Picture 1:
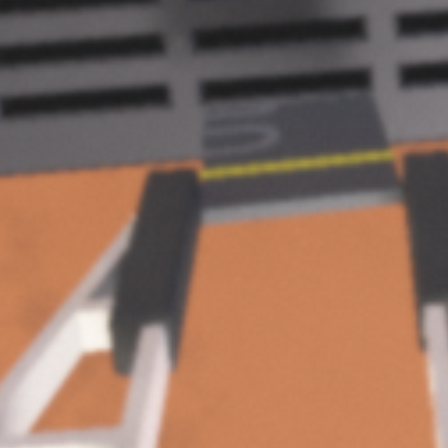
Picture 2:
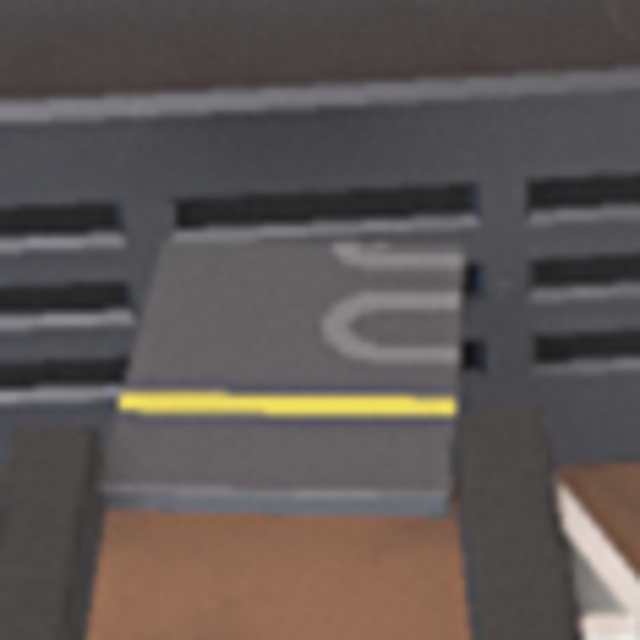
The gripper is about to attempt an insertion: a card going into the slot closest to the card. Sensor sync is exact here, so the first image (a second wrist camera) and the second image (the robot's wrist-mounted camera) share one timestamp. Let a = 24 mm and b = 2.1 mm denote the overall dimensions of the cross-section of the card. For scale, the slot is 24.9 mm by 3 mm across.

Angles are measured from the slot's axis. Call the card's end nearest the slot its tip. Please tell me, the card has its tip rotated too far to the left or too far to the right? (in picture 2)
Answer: Too far to the right.
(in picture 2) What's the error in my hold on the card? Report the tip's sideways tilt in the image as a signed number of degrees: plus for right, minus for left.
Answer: 5.2°
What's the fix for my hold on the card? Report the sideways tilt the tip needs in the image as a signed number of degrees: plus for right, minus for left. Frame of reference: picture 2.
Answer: -5.2°
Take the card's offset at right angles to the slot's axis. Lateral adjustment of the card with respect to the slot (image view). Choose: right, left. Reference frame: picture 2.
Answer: Right
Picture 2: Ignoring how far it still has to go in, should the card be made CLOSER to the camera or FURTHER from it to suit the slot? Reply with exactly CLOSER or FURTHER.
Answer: FURTHER
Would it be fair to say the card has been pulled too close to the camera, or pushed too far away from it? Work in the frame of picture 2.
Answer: pulled
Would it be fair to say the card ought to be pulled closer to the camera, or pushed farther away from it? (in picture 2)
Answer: pushed
